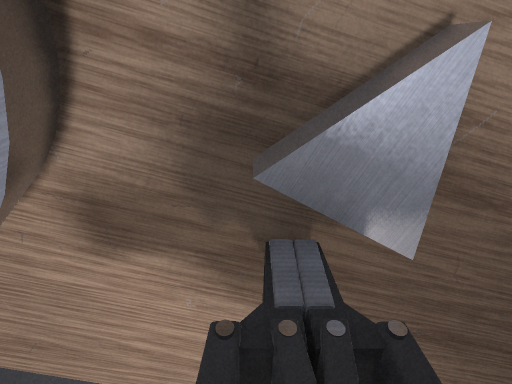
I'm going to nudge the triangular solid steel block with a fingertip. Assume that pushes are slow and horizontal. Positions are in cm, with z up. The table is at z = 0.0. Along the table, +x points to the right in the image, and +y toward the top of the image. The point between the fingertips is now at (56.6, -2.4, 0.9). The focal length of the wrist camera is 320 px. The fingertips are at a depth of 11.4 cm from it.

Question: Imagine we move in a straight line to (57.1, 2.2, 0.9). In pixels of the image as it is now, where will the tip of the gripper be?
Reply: (317, 129)

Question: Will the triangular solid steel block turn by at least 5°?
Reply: Yes.
